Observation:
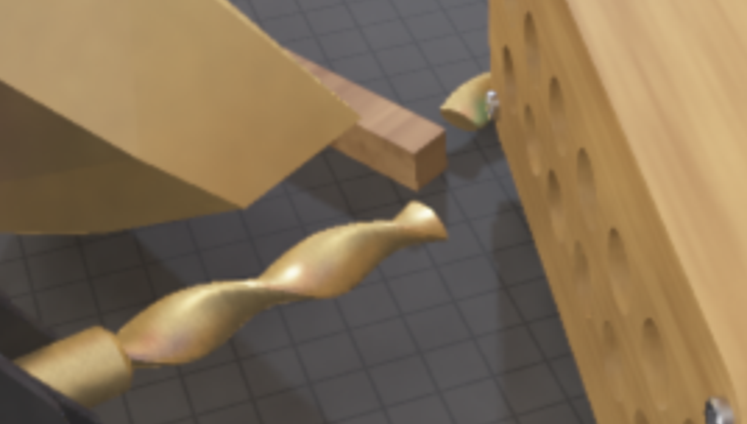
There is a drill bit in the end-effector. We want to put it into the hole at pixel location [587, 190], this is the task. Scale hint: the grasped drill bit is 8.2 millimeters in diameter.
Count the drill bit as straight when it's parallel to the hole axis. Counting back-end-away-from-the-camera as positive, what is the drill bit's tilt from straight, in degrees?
-25 degrees
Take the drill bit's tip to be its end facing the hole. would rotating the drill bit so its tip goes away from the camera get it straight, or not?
no
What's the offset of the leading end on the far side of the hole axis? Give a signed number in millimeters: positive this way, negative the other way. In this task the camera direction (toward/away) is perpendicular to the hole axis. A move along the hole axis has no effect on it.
6.7
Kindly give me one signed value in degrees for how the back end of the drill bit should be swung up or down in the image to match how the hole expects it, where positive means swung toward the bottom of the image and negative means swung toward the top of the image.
-13°
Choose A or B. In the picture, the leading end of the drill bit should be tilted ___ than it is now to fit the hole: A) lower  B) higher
A
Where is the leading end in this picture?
(428, 221)
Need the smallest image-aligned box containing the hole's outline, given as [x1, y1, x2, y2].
[576, 147, 597, 231]
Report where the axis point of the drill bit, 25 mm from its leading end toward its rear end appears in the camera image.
(268, 291)
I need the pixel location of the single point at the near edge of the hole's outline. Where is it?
(596, 188)
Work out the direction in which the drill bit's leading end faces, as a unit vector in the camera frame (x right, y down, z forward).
[0.74, -0.43, 0.52]
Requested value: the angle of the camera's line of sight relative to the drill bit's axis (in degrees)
60 degrees
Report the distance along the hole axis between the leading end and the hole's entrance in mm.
20.5 mm
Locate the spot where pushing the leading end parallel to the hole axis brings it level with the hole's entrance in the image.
(577, 200)
